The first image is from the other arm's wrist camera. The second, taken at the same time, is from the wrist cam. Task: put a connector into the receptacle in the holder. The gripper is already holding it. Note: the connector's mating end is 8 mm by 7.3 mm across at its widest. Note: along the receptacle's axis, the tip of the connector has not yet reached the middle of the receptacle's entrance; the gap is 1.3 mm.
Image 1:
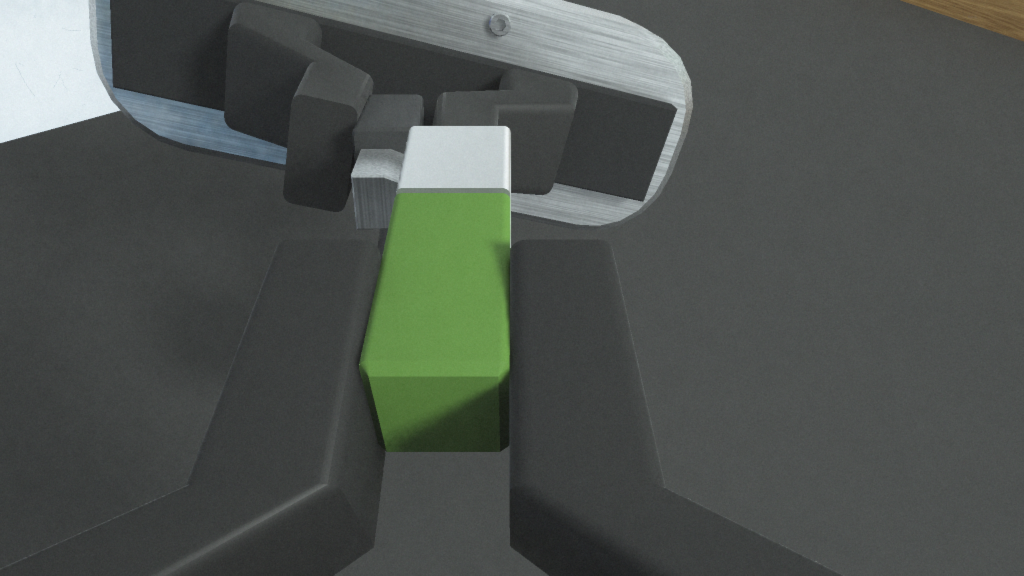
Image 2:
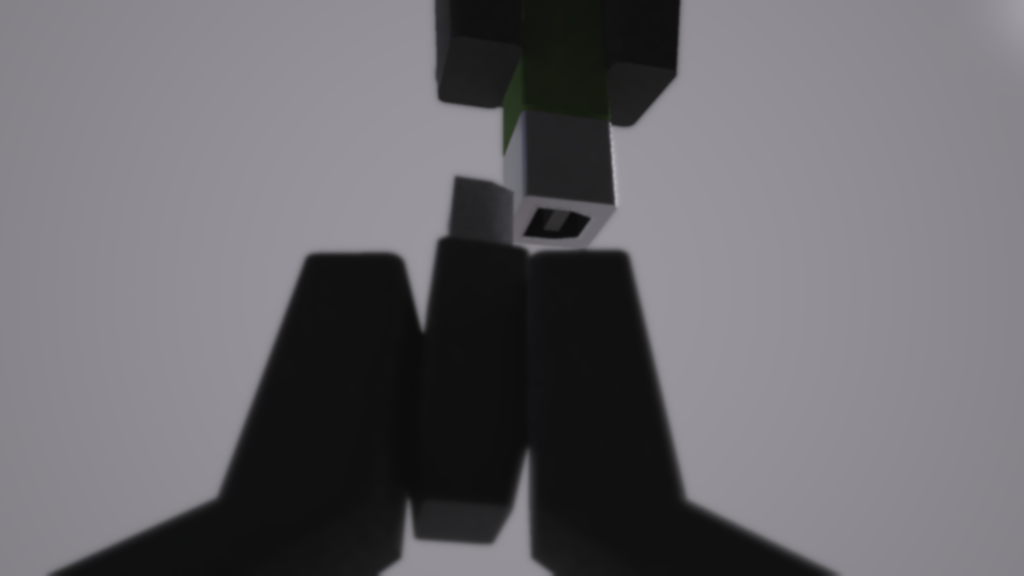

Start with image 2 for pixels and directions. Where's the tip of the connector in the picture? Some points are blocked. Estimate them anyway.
(480, 202)

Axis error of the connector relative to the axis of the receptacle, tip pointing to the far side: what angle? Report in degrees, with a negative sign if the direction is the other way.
15

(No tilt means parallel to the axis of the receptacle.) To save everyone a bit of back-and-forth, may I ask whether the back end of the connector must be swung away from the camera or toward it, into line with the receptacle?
Away

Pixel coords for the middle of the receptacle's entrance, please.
(557, 224)

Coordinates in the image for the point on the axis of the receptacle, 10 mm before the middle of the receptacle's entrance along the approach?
(560, 293)

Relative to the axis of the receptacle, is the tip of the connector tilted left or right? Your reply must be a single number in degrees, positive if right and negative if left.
1

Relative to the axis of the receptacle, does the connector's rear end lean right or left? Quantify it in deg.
Left, 1°

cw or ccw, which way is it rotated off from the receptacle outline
ccw

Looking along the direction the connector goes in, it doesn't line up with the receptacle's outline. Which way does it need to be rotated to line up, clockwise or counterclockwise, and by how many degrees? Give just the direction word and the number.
clockwise 2

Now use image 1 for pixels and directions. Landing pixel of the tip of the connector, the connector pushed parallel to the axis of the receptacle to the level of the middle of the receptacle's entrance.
(379, 209)

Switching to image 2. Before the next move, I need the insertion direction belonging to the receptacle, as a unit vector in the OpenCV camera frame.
[-0.01, -0.93, 0.38]

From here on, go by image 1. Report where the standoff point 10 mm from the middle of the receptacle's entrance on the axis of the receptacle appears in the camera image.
(466, 131)

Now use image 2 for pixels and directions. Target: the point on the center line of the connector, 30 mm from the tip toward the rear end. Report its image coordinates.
(466, 427)

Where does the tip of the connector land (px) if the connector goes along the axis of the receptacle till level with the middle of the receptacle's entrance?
(480, 192)

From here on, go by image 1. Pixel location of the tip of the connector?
(380, 203)

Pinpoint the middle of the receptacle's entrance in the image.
(462, 171)

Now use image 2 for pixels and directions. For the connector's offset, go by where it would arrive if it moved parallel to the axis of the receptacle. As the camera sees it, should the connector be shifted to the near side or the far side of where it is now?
the far side

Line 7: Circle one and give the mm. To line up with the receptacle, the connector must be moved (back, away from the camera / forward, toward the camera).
Back, away from the camera, 8.8 mm

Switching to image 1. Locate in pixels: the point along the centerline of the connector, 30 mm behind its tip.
(396, 139)

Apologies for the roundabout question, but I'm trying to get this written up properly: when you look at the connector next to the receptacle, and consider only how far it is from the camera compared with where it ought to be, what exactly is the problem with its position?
It's too far from the camera

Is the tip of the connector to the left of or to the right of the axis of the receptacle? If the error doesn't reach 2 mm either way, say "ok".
Left

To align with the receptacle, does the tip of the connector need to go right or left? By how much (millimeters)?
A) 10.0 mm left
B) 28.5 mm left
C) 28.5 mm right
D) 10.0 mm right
D
